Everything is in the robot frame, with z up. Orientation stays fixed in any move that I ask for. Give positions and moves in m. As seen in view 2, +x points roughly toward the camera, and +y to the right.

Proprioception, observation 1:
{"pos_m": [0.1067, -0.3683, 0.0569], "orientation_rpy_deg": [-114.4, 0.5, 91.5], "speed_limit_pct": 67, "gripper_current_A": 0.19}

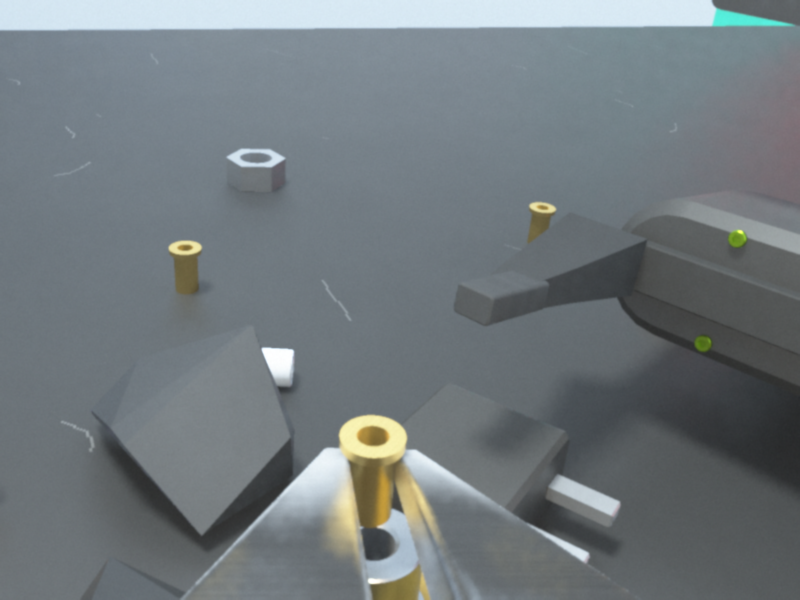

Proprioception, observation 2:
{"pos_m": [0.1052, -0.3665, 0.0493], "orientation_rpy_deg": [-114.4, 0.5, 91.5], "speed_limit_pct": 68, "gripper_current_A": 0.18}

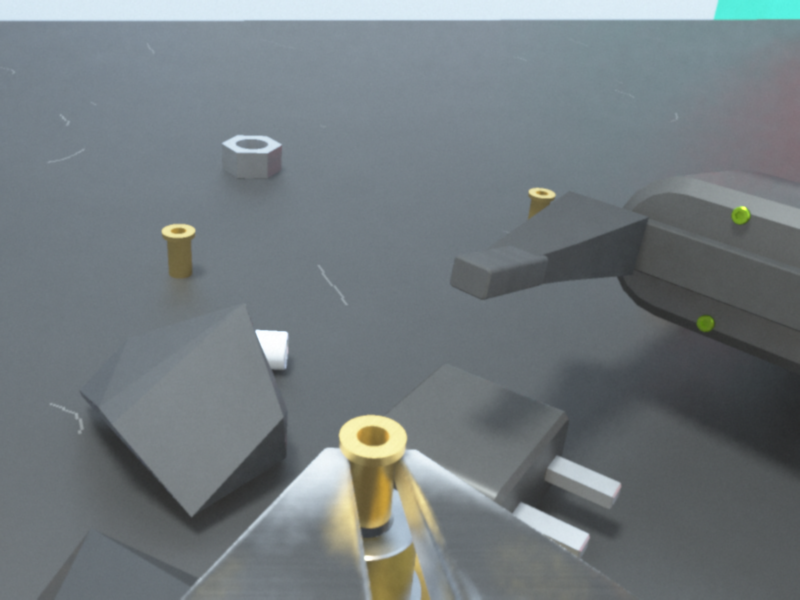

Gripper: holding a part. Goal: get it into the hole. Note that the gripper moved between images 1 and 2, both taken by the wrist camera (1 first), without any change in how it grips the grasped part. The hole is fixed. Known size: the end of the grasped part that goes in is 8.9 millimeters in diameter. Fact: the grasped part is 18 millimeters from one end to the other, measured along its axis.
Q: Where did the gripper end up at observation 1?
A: [0.1067, -0.3683, 0.0569]
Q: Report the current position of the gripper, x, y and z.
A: [0.1052, -0.3665, 0.0493]
